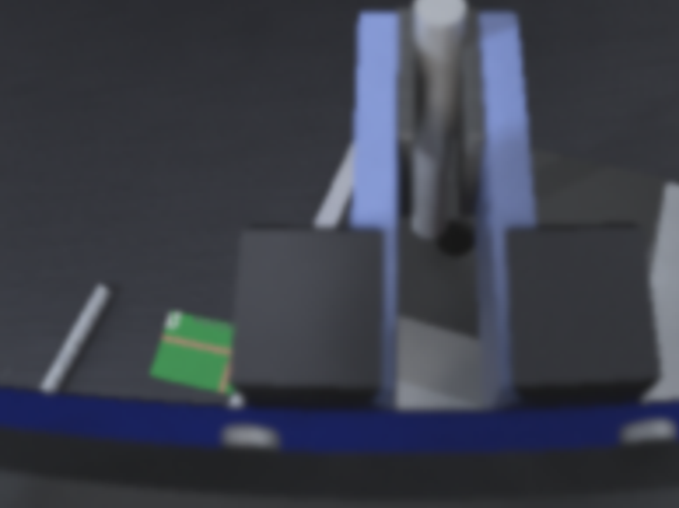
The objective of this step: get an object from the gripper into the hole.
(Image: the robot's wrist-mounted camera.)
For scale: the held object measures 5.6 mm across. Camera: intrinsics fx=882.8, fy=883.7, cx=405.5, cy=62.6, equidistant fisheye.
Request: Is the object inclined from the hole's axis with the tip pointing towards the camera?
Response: No
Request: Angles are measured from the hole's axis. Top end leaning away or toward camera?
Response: toward
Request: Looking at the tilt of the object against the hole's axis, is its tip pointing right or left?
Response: Left
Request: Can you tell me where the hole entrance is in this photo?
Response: (457,237)
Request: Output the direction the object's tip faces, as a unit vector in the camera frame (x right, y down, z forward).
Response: [0.00, 0.59, 0.80]
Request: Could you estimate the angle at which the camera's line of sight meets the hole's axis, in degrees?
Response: 27
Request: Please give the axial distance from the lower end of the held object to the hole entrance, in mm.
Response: 6.4
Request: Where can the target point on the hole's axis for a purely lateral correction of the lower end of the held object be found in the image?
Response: (452,220)
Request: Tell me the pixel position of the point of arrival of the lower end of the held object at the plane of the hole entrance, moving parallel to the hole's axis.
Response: (435,239)
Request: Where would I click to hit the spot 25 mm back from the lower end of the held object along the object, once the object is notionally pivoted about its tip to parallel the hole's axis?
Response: (402,141)
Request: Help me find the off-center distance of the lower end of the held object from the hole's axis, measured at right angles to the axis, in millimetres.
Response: 3.7
